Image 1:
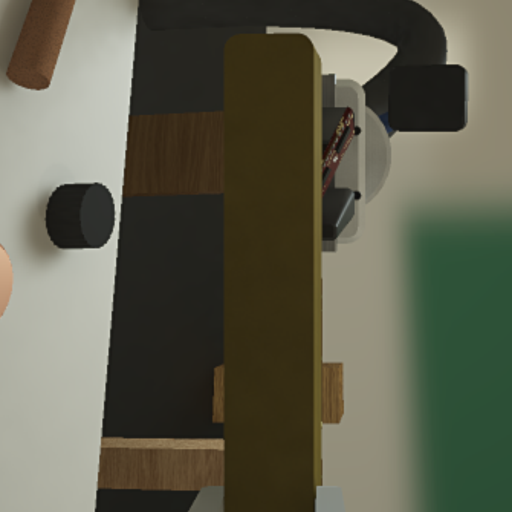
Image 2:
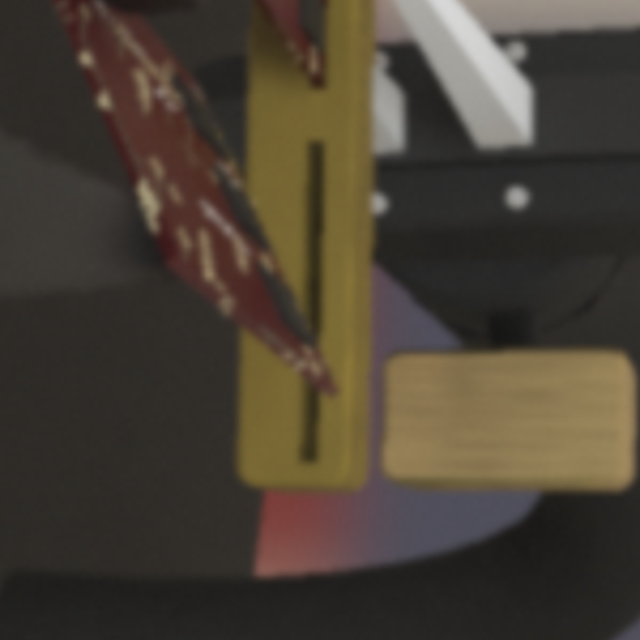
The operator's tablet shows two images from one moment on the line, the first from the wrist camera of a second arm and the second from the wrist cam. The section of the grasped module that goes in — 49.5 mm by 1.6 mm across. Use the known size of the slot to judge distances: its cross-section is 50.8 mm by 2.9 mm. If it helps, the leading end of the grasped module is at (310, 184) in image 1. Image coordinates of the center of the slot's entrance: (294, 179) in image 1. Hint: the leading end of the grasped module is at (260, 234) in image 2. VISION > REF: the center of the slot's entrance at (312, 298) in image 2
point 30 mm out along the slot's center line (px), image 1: (310, 175)
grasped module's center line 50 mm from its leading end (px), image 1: (323, 187)
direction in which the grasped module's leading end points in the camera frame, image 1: [-0.05, -0.07, -1.00]
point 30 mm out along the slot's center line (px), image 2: (263, 256)
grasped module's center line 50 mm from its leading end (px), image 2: (126, 92)
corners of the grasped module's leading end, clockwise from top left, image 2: (189, 93), (199, 88), (339, 389), (328, 395)
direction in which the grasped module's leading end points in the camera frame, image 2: [0.28, 0.17, 0.95]
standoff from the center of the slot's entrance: 31.6 mm
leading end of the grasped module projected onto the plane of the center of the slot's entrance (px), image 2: (312, 281)
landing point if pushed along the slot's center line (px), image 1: (293, 191)
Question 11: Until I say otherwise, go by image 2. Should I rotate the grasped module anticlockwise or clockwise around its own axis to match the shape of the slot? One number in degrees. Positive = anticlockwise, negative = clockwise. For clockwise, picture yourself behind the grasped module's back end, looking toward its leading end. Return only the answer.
-26.5
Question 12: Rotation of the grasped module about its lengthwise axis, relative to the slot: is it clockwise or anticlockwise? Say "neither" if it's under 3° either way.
anticlockwise
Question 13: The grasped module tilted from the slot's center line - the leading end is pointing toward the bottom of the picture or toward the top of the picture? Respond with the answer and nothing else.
down
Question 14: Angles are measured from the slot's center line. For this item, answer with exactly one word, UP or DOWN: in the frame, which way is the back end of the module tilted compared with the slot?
UP
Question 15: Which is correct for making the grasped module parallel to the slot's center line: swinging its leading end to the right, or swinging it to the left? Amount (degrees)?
left, 1.3°
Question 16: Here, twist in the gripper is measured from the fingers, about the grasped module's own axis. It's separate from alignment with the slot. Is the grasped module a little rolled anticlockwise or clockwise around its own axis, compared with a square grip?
anticlockwise
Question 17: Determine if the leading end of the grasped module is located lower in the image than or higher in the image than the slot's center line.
higher
